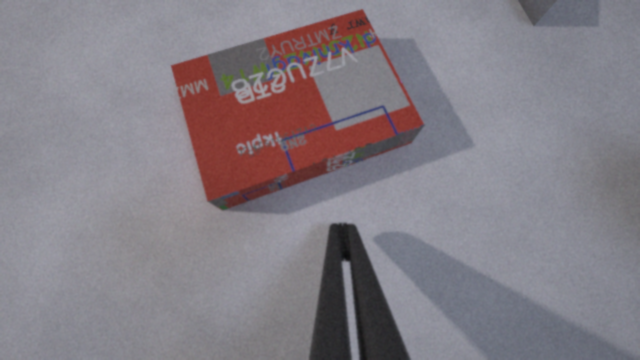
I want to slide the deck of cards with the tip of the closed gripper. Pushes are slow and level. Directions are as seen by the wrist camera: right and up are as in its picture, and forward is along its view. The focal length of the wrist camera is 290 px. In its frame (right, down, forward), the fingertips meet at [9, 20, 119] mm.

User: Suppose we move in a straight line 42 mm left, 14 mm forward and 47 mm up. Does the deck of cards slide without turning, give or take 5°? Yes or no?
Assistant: No

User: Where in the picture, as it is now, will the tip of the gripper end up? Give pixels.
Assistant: [248, 121]
